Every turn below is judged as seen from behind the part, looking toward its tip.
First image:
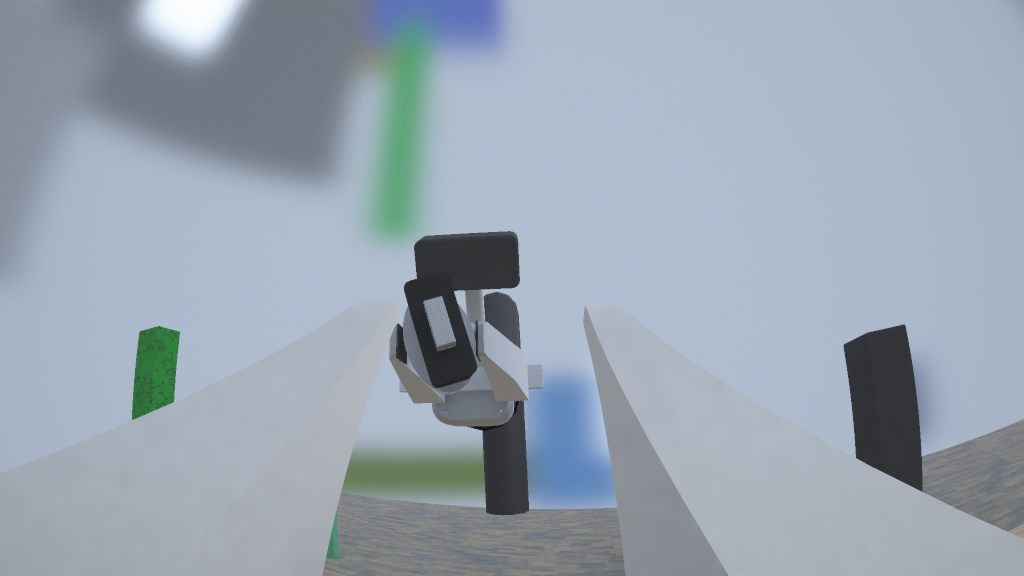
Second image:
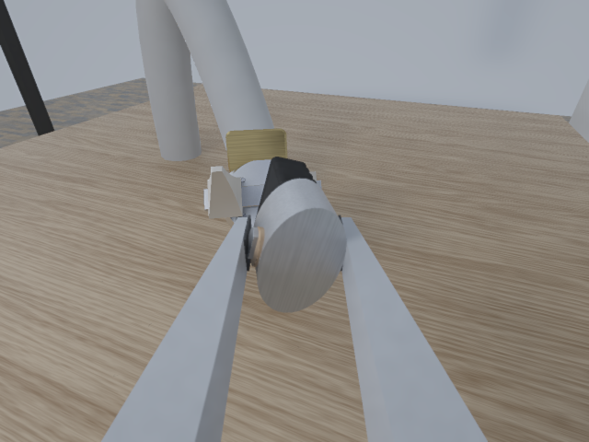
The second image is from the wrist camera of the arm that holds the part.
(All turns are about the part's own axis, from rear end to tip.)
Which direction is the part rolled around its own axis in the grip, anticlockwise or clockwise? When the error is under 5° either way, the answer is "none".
Clockwise
